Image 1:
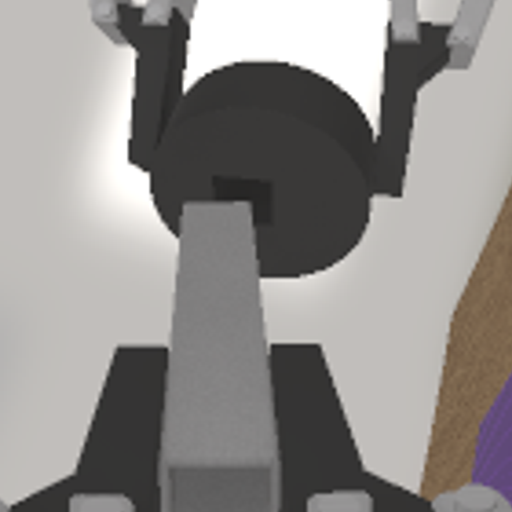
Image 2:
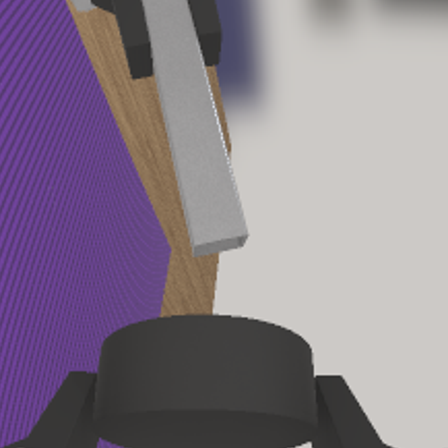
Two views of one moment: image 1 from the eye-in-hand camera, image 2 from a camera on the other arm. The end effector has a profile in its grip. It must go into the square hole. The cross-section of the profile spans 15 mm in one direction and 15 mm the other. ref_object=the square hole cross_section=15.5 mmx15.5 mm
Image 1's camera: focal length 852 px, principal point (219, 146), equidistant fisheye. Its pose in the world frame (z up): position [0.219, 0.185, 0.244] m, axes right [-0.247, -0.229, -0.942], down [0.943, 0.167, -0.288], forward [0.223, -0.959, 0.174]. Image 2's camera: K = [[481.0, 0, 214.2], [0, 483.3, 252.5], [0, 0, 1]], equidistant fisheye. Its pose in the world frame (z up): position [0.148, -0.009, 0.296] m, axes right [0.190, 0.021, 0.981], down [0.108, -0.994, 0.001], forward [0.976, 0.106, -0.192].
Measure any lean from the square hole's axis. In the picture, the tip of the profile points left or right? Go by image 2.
right

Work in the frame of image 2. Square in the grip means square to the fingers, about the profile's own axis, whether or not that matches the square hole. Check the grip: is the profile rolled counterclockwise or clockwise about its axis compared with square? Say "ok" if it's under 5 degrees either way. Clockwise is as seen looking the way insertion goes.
ok

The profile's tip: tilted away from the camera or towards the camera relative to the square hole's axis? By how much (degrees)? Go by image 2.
Away, 22 degrees

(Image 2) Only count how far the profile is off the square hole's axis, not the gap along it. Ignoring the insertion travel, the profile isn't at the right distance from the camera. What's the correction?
Move it farther from the camera.

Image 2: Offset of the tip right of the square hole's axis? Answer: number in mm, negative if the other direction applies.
-0.1

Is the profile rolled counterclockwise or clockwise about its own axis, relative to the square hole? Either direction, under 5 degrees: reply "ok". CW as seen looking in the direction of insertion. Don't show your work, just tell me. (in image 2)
ok
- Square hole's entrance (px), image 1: (243, 201)
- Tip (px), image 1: (216, 233)
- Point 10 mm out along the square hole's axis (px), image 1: (235, 227)
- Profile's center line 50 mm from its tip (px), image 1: (218, 345)
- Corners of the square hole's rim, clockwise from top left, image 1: (211, 175), (271, 181), (273, 225), (215, 219)
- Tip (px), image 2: (220, 246)
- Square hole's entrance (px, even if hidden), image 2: (220, 362)
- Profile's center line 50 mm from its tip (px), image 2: (184, 93)
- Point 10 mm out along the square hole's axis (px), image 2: (220, 330)
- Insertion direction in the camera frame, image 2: [-0.01, 0.83, -0.56]
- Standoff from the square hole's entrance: 28.4 mm
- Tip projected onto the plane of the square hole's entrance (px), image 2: (219, 340)
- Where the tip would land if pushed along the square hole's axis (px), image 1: (242, 155)
